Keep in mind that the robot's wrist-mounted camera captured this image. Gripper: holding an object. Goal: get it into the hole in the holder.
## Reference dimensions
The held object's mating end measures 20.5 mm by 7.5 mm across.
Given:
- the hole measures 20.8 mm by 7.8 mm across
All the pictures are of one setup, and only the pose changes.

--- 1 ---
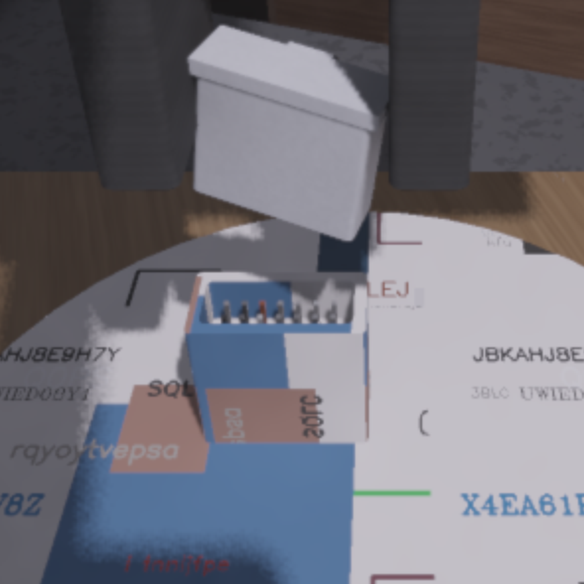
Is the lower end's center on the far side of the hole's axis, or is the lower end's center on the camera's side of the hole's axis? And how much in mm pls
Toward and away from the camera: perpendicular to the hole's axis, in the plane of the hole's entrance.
3 mm to the camera's side
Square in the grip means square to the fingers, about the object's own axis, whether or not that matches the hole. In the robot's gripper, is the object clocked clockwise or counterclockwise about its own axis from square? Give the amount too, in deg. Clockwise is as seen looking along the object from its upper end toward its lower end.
18° clockwise

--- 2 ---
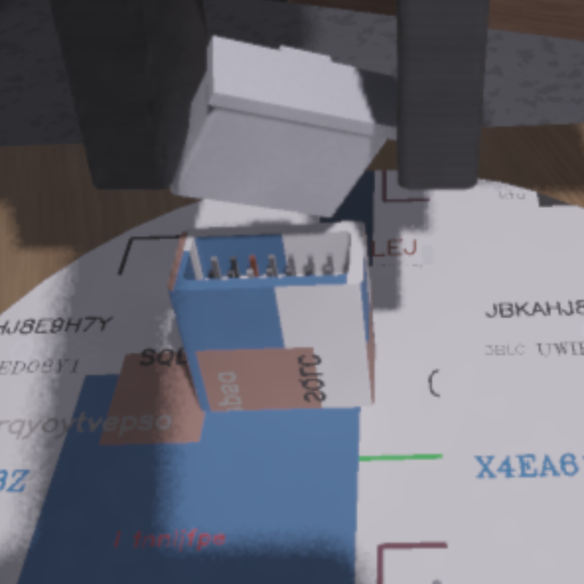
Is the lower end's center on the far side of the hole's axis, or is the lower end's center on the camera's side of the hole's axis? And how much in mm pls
2 mm to the far side
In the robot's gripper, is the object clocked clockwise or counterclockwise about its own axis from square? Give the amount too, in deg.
9° counterclockwise

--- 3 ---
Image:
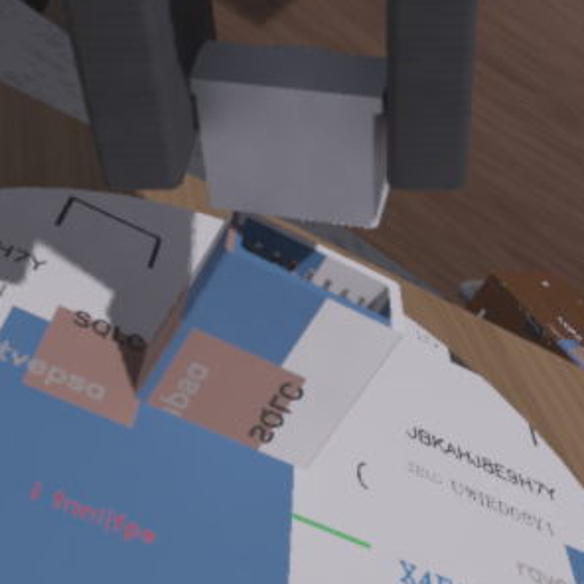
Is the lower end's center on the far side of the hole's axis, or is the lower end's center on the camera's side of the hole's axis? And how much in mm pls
1 mm to the far side
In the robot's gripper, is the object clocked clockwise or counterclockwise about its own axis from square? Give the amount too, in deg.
10° clockwise
